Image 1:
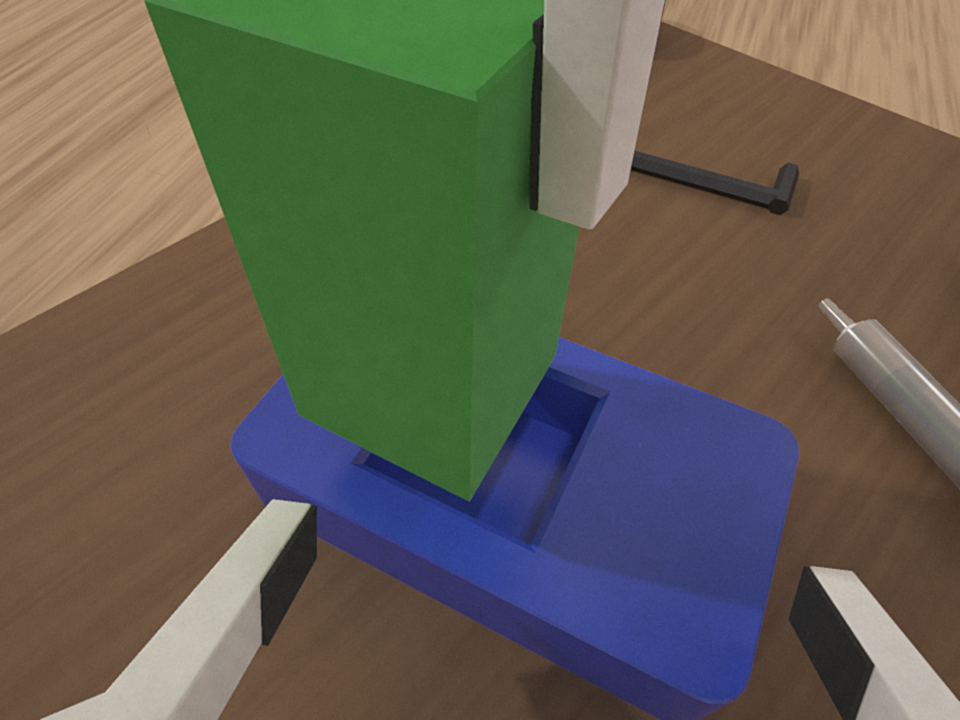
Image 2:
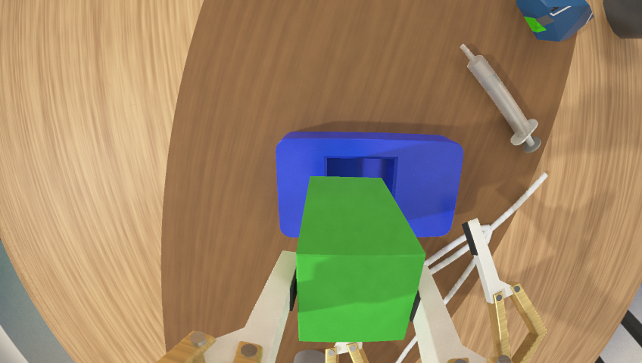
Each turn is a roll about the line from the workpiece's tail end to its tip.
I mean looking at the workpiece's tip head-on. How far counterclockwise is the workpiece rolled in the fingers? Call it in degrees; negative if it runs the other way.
-4
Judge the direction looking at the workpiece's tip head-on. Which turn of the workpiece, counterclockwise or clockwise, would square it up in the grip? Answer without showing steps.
Counterclockwise
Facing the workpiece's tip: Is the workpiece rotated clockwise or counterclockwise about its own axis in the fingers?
Clockwise
